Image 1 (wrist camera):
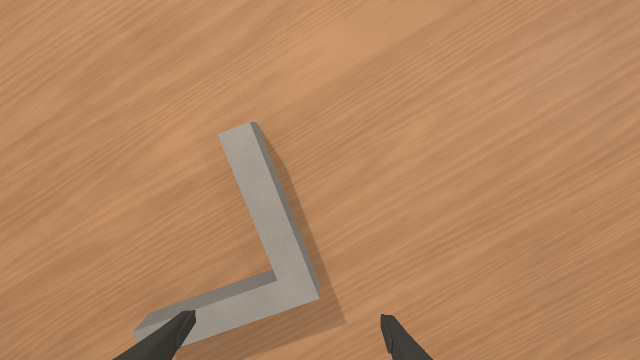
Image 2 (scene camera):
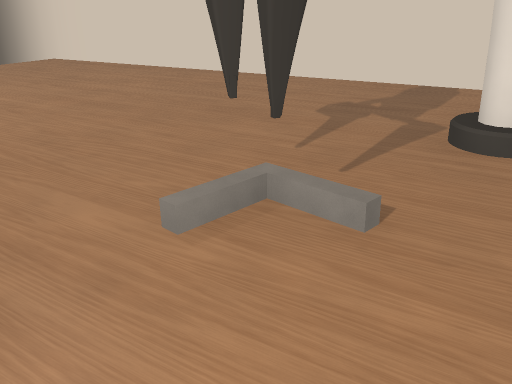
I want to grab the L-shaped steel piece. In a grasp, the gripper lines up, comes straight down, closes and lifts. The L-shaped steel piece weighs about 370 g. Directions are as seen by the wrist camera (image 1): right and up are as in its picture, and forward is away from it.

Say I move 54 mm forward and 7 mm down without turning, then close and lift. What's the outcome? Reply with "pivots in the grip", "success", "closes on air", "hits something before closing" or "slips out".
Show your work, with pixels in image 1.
Open fingertips: (233, 289) and (362, 292)
Their height above the table: 9 mm
Way in: a finger hits the L-shaped steel piece at (228, 302).
Answer: hits something before closing

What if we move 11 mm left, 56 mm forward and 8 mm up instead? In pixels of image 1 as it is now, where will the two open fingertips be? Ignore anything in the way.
(213, 258) and (341, 261)
